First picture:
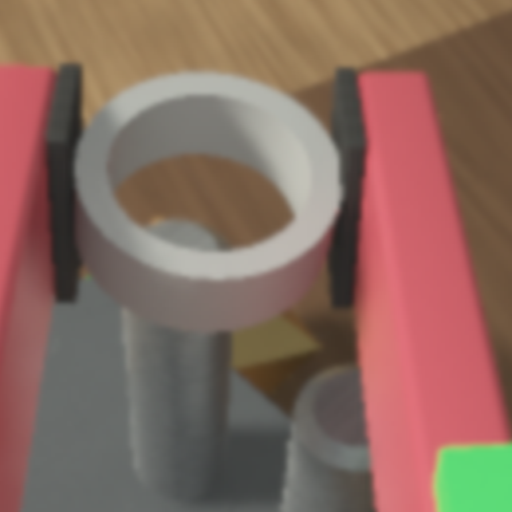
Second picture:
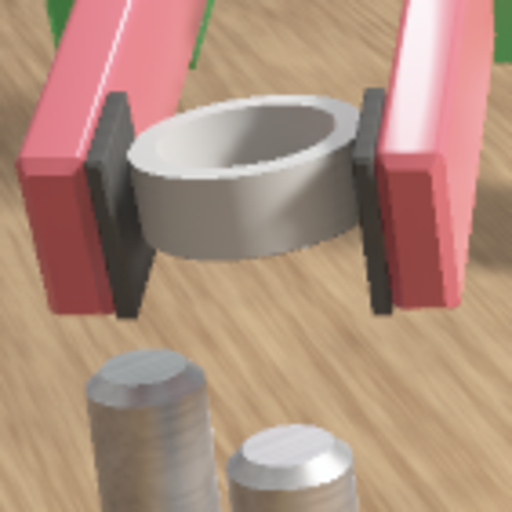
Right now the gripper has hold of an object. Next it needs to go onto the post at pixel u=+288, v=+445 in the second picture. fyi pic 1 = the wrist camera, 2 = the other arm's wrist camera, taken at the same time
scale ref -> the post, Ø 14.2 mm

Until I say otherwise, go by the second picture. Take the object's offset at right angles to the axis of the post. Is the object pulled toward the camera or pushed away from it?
pushed
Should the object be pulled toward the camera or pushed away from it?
pulled
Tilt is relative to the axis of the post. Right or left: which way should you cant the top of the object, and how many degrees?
Right, 4 degrees
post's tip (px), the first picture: [177, 255]
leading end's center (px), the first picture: [201, 227]
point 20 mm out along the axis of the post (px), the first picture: [176, 152]
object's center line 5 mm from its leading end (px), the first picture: [205, 198]
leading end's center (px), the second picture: [261, 216]
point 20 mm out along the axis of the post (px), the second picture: [271, 282]
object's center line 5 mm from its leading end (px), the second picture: [253, 175]
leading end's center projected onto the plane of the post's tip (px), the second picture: [279, 397]
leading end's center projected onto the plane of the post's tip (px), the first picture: [200, 341]
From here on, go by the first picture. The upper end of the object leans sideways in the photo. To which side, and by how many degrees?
Right, 4°
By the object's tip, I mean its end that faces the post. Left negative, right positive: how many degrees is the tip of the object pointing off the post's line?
-4°
